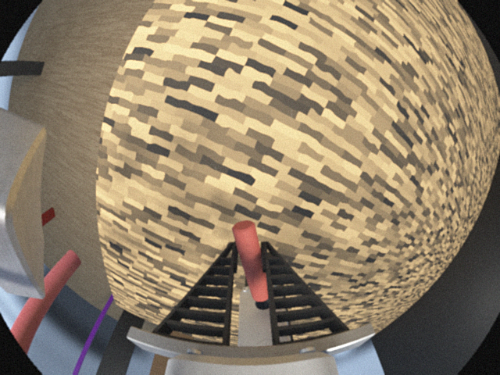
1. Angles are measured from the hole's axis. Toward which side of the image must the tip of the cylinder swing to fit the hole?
Right

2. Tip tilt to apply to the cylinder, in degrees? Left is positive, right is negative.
-4°

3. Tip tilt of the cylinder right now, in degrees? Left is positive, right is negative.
+4°

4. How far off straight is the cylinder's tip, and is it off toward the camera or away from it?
8°, toward the camera

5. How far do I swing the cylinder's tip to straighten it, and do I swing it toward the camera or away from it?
8°, away from the camera
